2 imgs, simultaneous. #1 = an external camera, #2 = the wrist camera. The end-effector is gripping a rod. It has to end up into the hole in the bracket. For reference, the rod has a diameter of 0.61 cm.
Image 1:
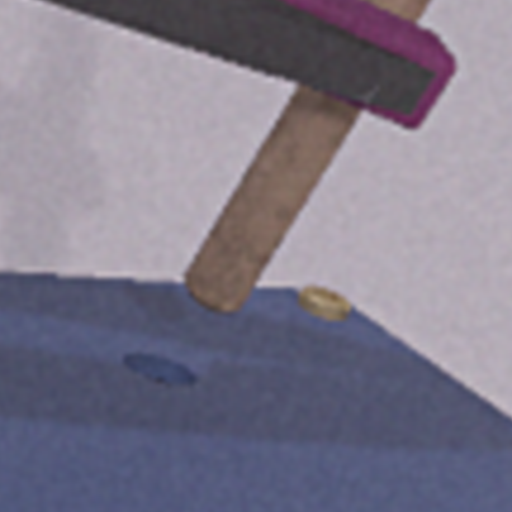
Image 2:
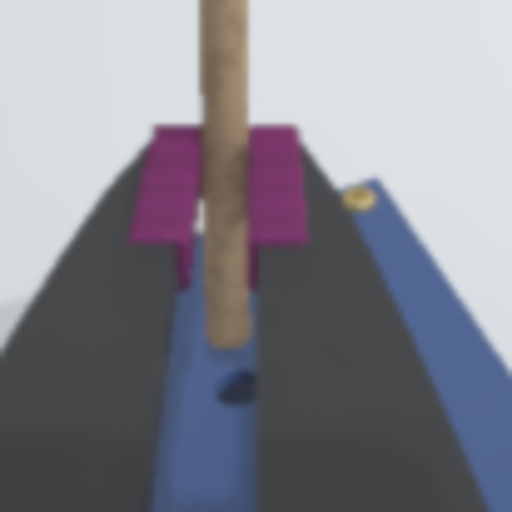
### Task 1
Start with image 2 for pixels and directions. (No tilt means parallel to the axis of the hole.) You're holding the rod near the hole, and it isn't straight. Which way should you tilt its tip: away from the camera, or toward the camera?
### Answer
away

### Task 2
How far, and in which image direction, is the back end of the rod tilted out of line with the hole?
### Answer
11° to the right

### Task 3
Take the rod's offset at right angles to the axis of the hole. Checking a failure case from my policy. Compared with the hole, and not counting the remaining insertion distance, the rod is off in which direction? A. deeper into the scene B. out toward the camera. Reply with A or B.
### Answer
A
